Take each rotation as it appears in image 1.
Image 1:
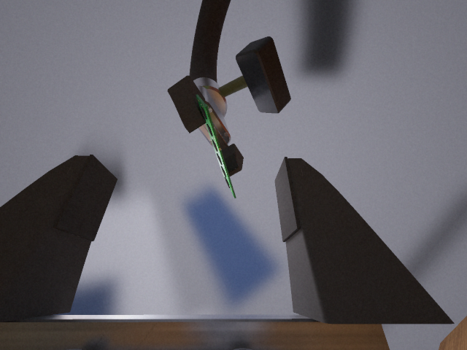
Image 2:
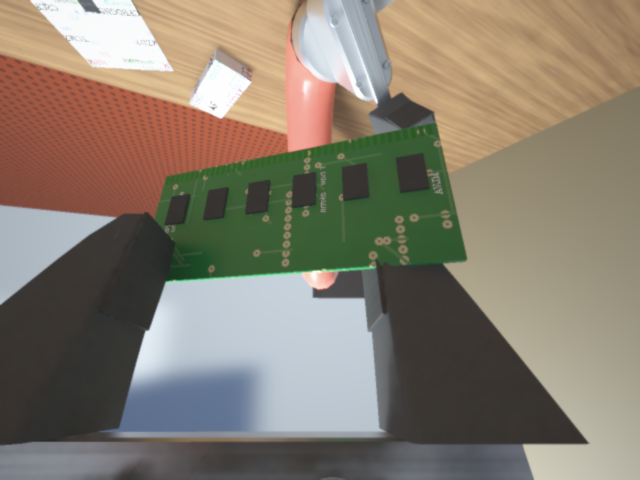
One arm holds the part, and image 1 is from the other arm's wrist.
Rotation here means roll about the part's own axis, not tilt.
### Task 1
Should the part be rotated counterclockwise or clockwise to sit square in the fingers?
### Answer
counterclockwise
